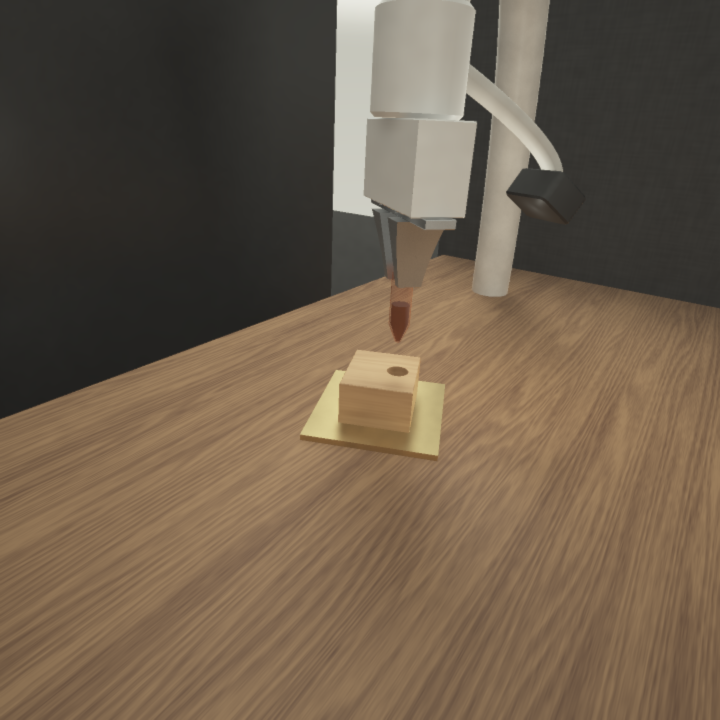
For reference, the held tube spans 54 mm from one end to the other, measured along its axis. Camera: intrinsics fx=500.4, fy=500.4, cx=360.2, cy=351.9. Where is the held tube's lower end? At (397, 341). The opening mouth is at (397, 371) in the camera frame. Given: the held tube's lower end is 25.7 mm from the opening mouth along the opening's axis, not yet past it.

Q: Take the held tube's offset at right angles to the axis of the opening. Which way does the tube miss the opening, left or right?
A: left
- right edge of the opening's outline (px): (408, 372)
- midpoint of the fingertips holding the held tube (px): (402, 282)
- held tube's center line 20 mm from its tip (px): (399, 317)
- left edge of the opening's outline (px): (386, 370)
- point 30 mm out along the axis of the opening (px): (400, 336)
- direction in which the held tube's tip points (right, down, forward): [-0.04, 0.91, 0.41]
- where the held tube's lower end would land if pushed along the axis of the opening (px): (395, 371)
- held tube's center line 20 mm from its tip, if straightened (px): (399, 317)
